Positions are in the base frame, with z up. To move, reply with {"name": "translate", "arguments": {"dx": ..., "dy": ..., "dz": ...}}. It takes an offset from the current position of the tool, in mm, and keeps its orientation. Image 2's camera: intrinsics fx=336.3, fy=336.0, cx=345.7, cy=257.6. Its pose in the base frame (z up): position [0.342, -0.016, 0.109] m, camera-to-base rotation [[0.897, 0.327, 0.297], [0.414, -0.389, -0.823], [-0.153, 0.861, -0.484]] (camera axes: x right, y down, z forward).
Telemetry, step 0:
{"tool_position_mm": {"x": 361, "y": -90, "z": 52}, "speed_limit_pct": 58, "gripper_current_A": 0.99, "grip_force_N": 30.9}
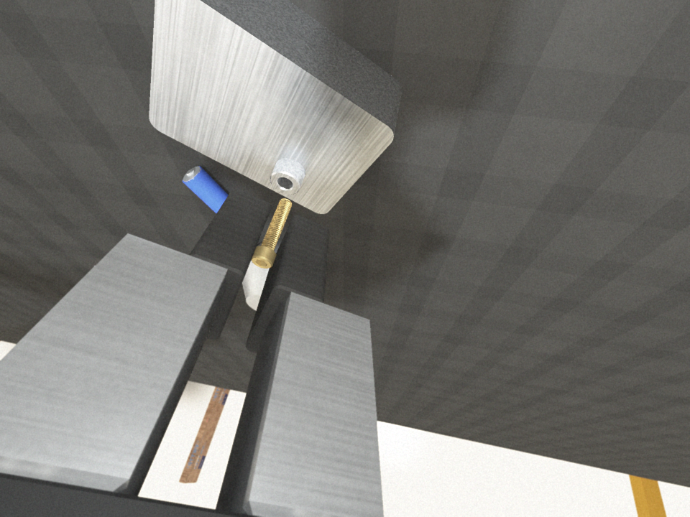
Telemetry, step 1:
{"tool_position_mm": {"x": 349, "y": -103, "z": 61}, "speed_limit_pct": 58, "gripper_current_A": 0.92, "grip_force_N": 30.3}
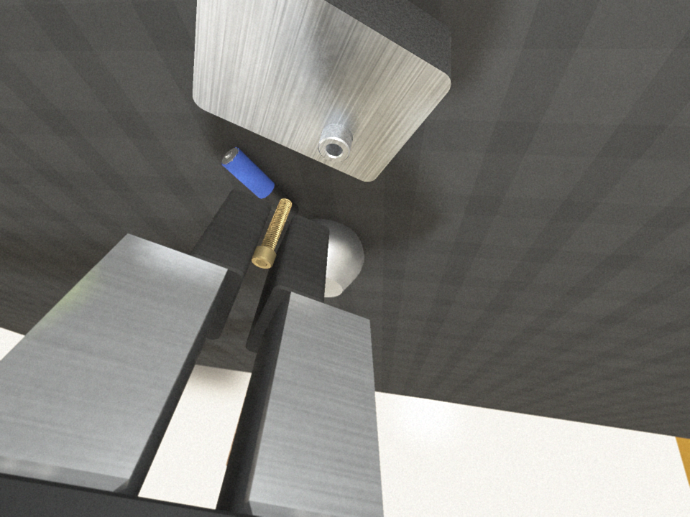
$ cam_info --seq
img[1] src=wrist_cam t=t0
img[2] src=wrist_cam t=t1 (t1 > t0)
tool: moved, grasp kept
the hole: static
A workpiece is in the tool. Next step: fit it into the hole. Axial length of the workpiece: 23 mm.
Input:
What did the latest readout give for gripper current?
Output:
0.92 A
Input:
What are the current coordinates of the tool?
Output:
{"x": 349, "y": -103, "z": 61}
